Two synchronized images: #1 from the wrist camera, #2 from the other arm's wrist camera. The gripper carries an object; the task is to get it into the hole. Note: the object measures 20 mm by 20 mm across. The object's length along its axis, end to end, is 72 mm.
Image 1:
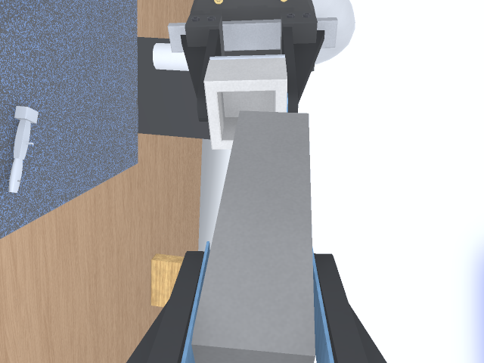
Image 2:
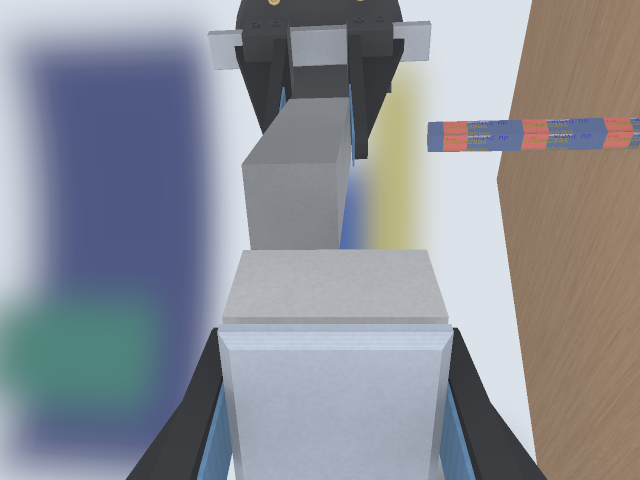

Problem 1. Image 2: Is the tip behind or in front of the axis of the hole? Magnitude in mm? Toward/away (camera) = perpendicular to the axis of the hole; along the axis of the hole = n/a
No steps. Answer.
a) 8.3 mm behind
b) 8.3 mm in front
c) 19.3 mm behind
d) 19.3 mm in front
b
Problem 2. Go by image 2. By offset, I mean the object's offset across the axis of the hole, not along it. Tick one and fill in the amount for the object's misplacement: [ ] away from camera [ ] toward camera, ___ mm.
Toward camera, 8.3 mm
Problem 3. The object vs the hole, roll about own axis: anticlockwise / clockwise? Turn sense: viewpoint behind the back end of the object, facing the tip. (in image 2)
Clockwise
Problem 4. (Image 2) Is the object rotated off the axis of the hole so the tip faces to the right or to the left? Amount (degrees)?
4.0 deg left
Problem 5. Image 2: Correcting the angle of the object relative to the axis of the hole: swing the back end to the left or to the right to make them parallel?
Left
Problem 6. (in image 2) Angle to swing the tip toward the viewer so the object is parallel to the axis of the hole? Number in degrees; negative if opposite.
-1.3
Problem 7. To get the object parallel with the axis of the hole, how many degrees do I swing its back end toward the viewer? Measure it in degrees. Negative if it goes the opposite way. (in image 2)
1.3
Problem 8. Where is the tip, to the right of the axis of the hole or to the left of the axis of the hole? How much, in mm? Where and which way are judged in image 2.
10.0 mm left
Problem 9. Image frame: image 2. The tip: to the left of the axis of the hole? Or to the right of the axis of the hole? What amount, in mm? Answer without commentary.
10.0 mm left
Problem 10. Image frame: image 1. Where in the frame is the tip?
[272, 140]
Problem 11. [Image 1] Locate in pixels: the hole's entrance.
[247, 117]
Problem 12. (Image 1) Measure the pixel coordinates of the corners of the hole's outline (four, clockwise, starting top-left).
[216, 92], [275, 91], [274, 140], [221, 141]
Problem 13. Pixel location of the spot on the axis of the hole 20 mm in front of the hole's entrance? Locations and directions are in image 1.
[245, 147]
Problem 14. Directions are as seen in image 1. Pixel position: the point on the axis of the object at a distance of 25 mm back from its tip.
[268, 195]
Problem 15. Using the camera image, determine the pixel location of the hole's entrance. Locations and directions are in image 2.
[334, 323]
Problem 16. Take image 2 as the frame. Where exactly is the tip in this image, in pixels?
[291, 208]
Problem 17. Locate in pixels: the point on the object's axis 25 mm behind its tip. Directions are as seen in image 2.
[304, 172]
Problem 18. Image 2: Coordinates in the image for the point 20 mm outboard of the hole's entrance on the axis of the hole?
[334, 266]
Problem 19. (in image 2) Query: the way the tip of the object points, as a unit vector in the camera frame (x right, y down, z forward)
[-0.09, 0.43, -0.90]
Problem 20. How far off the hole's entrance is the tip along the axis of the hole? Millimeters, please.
29.4 mm
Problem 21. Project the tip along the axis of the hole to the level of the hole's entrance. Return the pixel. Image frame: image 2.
[279, 278]
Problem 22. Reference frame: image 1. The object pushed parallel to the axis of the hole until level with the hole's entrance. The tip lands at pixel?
[271, 94]
